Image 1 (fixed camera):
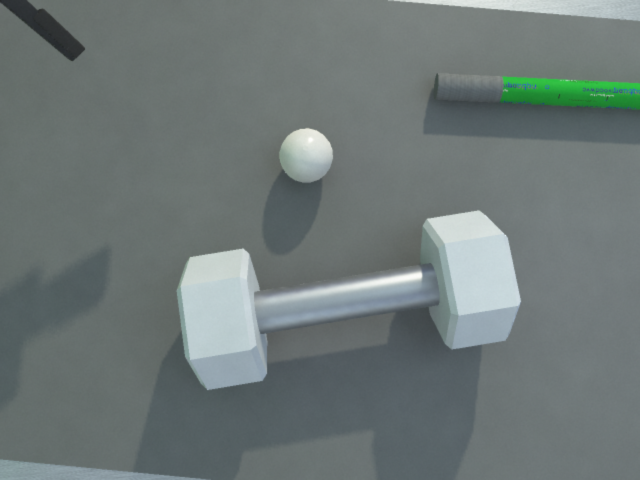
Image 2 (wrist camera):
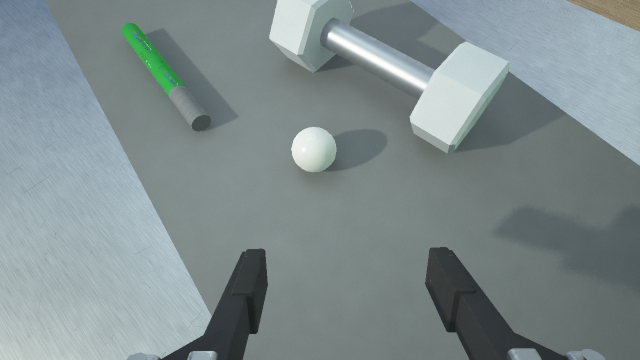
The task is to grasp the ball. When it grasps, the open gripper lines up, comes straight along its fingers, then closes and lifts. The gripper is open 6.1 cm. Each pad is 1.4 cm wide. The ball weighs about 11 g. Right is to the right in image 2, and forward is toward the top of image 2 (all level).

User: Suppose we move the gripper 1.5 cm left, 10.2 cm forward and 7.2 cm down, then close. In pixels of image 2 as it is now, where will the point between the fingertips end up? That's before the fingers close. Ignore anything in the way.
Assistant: (313, 150)

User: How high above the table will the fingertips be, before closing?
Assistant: 1.8 cm

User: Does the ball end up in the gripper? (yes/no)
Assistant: yes
